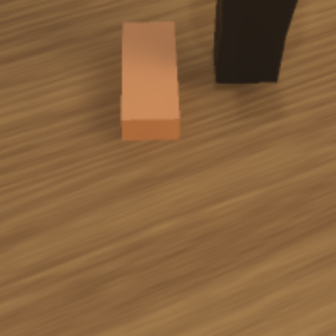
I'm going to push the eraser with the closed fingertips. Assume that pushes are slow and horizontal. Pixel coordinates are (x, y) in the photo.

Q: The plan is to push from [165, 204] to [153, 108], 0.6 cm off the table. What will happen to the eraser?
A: It slides along with almost no turn.
